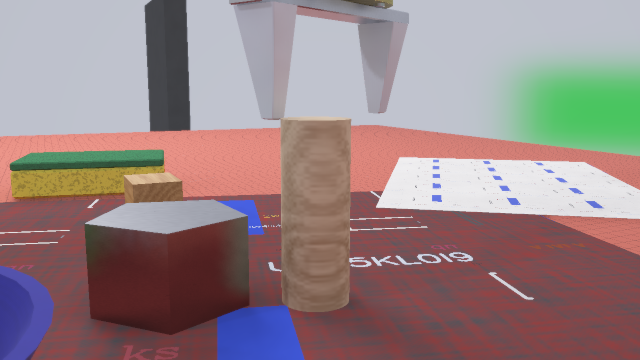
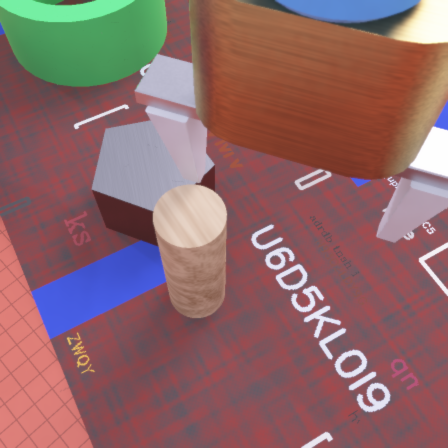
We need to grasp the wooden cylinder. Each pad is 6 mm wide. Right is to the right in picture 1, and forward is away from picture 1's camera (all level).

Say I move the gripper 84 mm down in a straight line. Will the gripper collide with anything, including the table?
Yes
